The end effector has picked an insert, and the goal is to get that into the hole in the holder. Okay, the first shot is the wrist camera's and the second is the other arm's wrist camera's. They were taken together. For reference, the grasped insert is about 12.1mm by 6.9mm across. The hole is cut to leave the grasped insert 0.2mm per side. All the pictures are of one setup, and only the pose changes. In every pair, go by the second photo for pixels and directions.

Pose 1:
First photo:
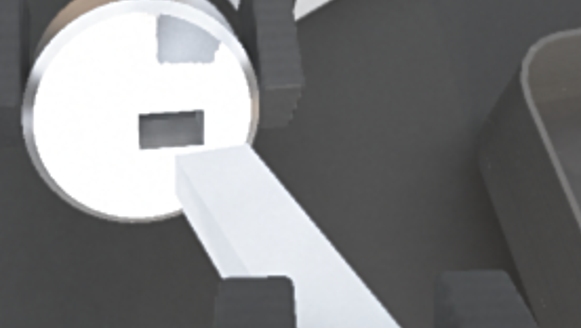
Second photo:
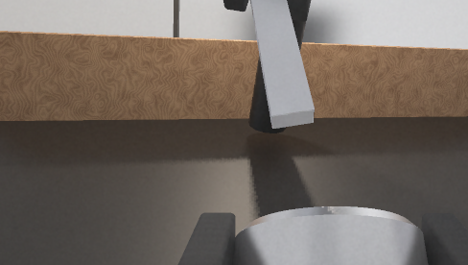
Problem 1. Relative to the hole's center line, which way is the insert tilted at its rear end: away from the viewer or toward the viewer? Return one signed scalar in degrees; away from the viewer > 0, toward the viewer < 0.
3.8
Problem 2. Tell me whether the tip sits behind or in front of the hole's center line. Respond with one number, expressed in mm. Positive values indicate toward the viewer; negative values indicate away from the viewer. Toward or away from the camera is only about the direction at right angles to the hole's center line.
4
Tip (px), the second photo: x=293, y=119
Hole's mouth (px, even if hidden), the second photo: x=307, y=234

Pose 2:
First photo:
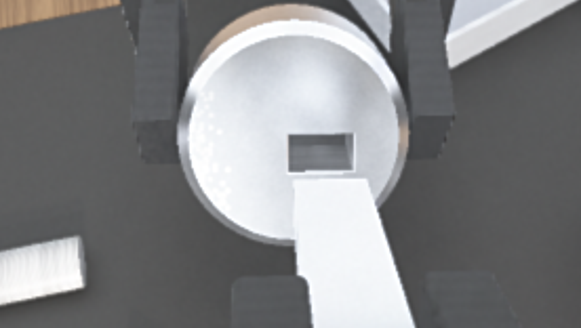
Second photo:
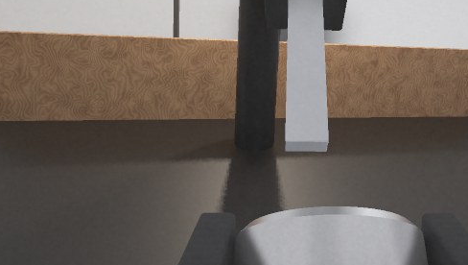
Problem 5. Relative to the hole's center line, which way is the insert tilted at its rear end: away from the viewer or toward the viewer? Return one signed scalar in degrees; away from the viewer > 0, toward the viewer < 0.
0.0
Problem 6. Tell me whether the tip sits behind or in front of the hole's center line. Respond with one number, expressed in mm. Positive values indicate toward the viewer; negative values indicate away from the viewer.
0
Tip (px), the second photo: x=306, y=146
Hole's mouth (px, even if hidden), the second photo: x=307, y=234

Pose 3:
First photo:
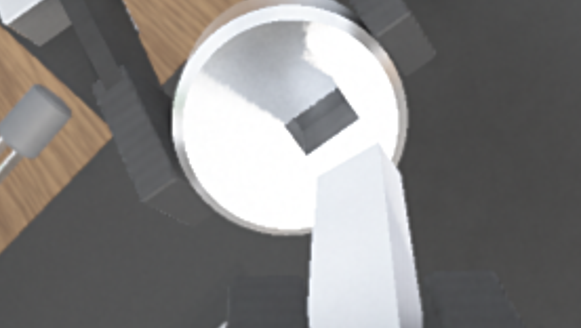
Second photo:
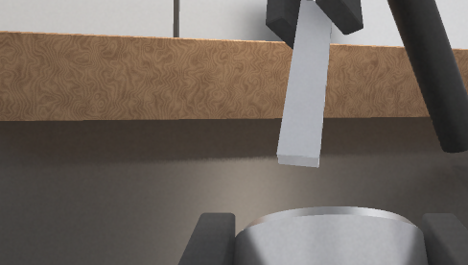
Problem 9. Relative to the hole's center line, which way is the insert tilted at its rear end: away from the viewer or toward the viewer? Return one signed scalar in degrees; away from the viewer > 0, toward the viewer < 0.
1.3
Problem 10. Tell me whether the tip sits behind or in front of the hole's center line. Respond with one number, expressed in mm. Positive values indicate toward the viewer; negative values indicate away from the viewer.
-5
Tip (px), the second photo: x=298, y=161
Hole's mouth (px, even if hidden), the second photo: x=307, y=234

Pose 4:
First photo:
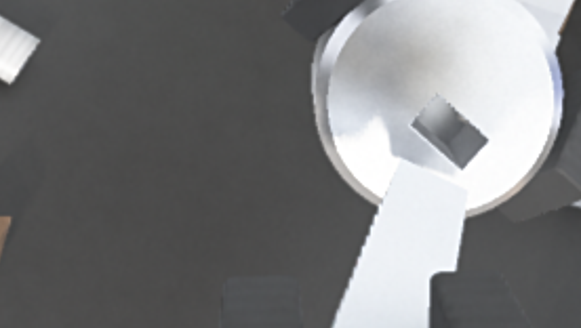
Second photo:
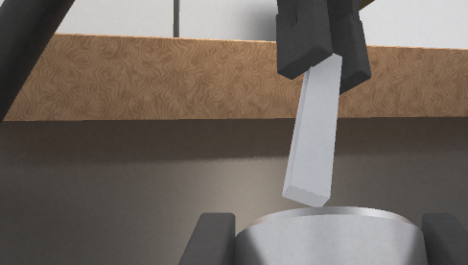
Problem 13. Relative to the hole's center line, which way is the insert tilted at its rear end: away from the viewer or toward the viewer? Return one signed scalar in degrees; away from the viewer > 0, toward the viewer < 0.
13.1
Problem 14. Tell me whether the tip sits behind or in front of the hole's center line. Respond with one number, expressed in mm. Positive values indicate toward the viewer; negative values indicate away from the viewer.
-9
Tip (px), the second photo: x=305, y=197
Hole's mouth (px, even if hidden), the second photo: x=307, y=234

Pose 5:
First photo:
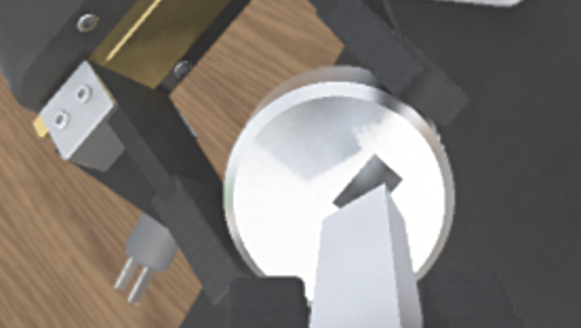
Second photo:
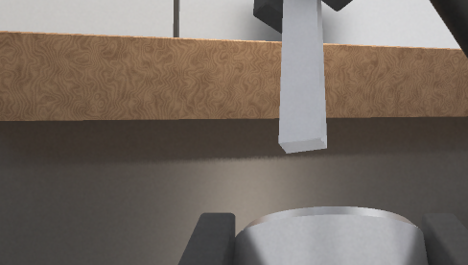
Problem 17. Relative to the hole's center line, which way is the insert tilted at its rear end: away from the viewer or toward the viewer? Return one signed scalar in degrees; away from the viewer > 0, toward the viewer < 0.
0.0
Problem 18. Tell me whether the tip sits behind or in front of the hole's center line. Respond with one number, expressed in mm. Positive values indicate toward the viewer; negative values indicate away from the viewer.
2
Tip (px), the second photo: x=303, y=146
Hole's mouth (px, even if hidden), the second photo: x=307, y=234
